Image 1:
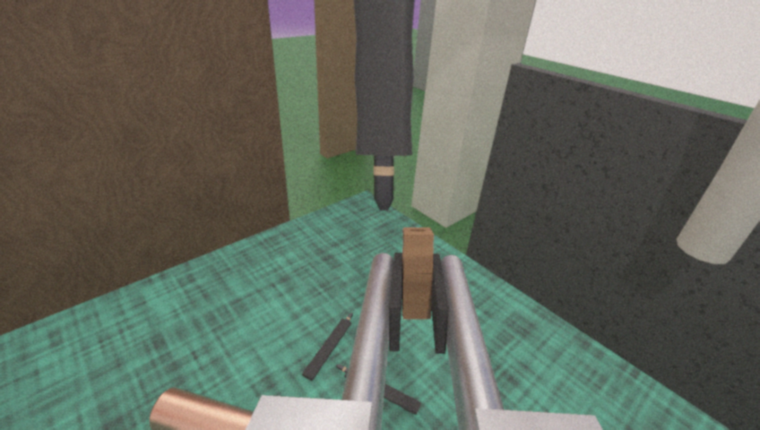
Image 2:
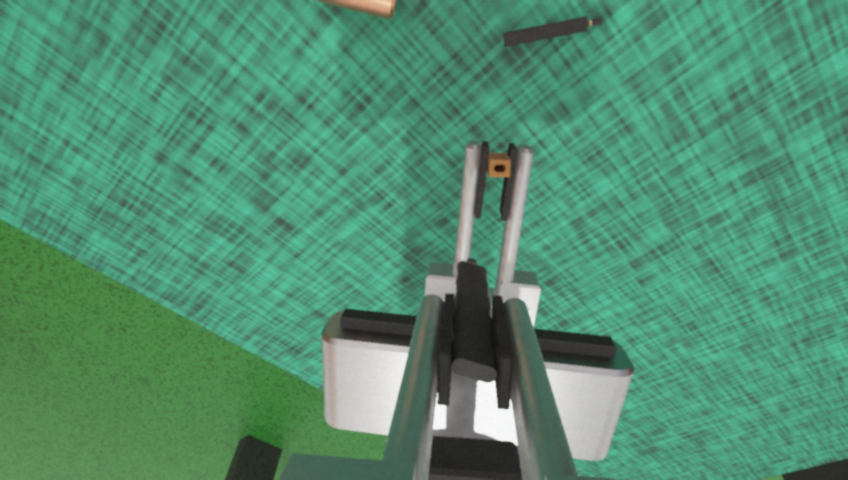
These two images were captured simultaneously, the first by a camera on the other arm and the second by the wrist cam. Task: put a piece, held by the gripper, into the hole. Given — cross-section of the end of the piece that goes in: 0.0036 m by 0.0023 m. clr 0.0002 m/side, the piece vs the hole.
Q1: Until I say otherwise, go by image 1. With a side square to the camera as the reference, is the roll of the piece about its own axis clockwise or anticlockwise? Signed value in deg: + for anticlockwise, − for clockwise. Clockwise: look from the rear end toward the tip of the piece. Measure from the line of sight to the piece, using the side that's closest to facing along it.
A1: -15
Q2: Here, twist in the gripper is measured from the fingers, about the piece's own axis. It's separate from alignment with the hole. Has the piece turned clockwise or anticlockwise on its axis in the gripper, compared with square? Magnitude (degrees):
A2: clockwise, 16°
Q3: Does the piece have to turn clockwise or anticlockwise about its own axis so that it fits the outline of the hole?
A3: anticlockwise
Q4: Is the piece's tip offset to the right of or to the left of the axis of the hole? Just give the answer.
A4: left
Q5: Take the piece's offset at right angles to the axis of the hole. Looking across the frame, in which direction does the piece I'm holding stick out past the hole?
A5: To the left.
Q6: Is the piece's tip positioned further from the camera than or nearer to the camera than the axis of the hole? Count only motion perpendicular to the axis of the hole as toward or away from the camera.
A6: nearer
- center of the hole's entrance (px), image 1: (417, 230)
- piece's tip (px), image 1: (383, 210)
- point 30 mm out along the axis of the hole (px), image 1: (420, 111)
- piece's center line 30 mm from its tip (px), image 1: (384, 28)
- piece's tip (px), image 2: (471, 259)
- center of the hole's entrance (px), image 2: (499, 168)
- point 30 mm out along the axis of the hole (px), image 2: (507, 182)
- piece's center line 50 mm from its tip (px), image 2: (473, 330)
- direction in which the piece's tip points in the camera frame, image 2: [0.10, -0.29, 0.95]
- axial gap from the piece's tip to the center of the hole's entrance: 11.6 mm
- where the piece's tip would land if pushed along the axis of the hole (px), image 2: (471, 249)
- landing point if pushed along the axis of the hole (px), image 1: (383, 271)
